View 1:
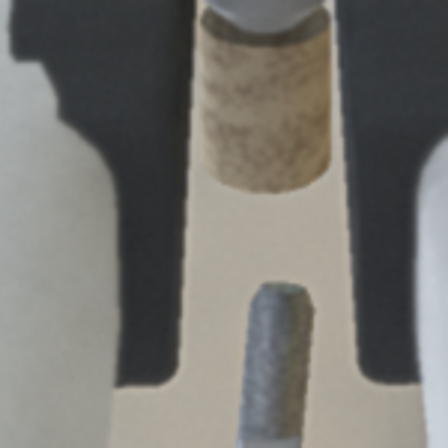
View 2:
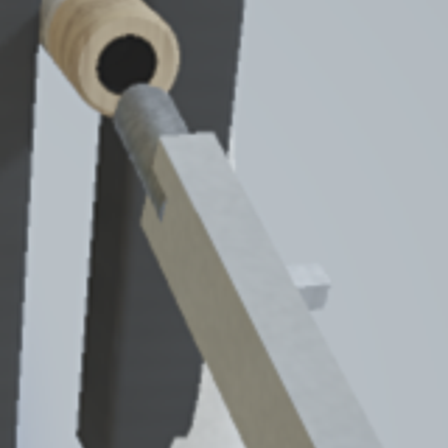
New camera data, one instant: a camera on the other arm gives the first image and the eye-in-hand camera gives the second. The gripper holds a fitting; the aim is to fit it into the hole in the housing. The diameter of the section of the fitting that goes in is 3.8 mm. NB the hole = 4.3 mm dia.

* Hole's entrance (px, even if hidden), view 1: (266, 166)
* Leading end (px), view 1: (283, 287)
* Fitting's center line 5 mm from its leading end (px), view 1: (275, 373)
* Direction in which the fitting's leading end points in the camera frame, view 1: [0.09, -1.00, 0.02]
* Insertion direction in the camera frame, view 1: [0.00, -0.95, -0.32]
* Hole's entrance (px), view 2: (126, 65)
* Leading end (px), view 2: (137, 102)
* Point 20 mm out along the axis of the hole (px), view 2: (202, 148)
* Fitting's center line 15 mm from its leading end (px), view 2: (210, 247)
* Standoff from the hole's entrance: 7.7 mm
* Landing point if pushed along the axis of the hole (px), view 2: (112, 72)
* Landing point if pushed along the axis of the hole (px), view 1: (283, 170)
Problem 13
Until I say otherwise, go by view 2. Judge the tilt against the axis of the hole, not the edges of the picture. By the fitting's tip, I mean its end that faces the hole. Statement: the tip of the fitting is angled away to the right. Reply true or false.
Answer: false
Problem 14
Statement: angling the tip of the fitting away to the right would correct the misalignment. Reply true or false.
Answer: true
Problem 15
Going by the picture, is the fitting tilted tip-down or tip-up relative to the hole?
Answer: tip-up
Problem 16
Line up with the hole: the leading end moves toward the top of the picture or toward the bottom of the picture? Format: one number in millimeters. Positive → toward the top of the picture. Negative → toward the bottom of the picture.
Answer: 0.5
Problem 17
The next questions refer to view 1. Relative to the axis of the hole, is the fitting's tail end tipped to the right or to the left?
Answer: Left
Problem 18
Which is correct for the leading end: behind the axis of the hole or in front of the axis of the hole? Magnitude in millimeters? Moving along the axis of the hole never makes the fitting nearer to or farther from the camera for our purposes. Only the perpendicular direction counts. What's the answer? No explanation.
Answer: 0.5 mm in front
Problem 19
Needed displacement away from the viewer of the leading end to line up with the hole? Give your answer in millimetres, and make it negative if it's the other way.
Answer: 0.5
